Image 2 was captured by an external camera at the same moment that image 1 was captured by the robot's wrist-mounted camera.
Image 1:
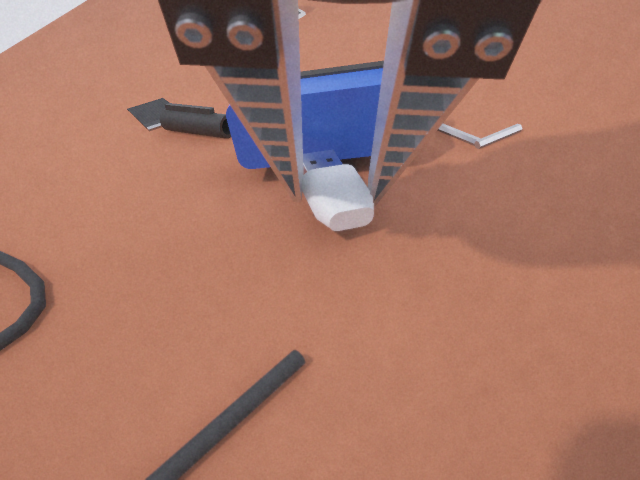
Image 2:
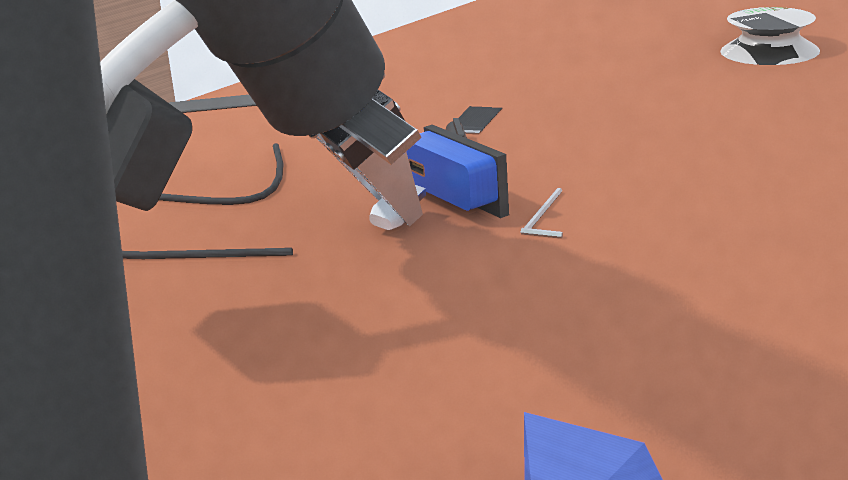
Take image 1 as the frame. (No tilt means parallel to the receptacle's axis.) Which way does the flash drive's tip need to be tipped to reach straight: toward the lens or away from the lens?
Away from the lens, by 3.1°.
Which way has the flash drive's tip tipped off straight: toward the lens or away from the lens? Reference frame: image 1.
Toward the lens, by 3.1°.
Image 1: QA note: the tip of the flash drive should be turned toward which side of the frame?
Right
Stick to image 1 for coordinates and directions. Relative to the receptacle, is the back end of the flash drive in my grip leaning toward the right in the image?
Yes
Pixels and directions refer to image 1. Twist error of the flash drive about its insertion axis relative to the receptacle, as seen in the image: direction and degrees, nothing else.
clockwise 10.0°
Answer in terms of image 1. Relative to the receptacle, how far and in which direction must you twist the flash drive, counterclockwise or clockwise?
Twist it 10.0° counterclockwise.
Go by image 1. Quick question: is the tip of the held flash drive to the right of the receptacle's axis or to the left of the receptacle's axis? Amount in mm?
13.9 mm right
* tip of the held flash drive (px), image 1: (315, 157)
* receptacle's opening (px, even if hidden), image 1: (276, 135)
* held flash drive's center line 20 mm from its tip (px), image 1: (336, 193)
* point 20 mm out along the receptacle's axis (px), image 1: (268, 162)
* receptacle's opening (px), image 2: (416, 167)
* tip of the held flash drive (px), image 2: (416, 188)
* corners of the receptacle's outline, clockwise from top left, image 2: (409, 160), (423, 166), (423, 175), (410, 168)
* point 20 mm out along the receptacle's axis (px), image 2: (384, 177)
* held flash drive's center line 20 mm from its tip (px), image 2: (394, 209)
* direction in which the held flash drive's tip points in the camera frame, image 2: [0.54, -0.54, 0.65]
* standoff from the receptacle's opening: 9.6 mm
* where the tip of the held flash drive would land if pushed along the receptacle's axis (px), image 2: (431, 183)
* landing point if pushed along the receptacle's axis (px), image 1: (317, 145)
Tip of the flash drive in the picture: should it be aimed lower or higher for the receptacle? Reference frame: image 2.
lower
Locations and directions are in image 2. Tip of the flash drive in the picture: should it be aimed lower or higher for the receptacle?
lower
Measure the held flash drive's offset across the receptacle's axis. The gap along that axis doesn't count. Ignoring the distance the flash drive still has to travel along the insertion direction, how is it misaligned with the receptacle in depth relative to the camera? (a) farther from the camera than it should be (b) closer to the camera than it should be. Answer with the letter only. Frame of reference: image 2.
b
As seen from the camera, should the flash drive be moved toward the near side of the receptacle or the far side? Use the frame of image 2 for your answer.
far
